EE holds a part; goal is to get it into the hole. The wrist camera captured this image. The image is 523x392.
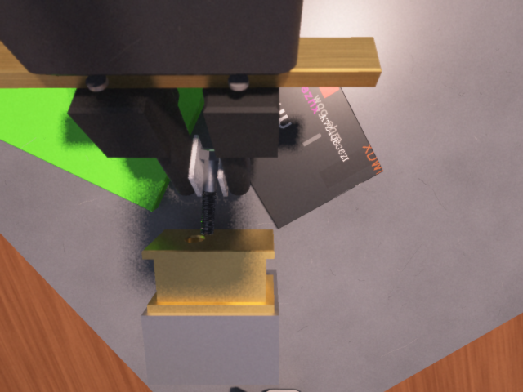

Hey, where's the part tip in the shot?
[207, 233]
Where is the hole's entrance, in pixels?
[194, 238]
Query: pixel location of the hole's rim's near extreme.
[194, 241]
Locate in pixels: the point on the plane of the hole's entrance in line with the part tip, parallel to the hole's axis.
[207, 234]
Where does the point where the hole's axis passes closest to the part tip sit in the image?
[194, 237]
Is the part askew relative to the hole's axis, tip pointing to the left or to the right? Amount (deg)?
6 degrees left
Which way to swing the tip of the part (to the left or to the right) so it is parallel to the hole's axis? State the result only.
right
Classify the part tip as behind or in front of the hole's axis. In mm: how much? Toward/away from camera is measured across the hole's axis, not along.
5 mm behind
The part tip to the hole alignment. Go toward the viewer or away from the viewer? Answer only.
toward
